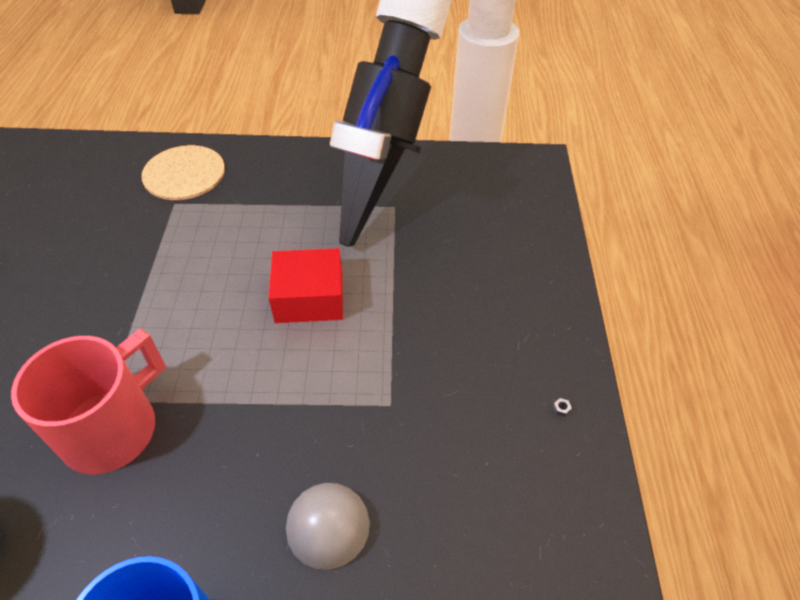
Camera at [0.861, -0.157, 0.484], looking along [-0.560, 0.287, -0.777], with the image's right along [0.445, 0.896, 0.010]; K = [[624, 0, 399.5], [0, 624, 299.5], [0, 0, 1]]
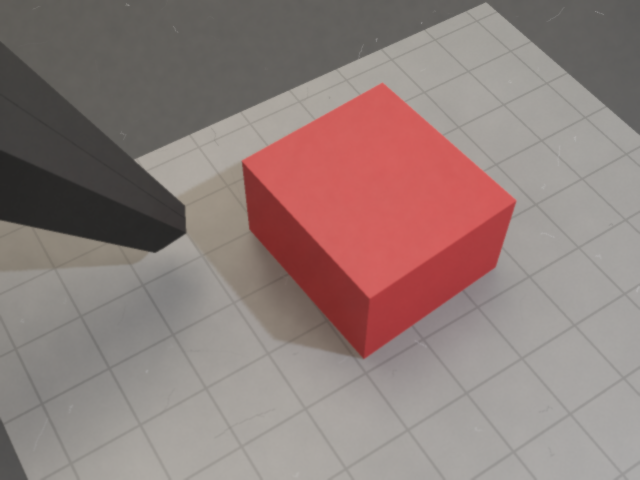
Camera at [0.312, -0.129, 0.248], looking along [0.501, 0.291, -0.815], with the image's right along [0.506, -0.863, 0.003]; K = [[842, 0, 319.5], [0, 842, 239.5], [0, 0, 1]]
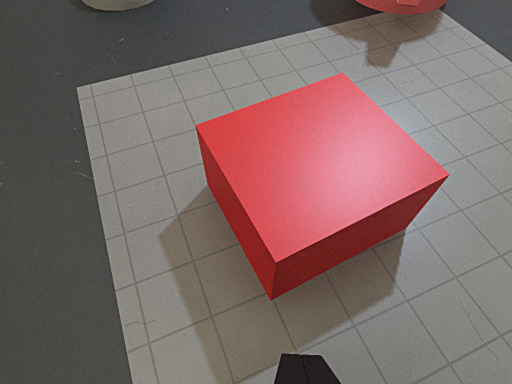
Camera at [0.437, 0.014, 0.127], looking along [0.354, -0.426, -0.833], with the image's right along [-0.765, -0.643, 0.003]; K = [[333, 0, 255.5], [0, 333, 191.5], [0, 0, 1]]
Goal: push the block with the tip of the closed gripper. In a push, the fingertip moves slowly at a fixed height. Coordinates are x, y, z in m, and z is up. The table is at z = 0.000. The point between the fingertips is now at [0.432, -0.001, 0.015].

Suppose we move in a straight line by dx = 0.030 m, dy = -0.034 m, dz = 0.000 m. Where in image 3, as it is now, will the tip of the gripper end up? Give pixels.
[287, 236]

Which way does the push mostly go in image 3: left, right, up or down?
up

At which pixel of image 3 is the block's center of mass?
[308, 180]

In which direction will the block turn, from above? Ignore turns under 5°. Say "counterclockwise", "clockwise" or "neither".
clockwise

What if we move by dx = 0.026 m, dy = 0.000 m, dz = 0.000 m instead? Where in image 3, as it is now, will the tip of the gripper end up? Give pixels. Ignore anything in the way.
[233, 316]

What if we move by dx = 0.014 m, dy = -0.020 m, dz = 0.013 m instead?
[306, 279]
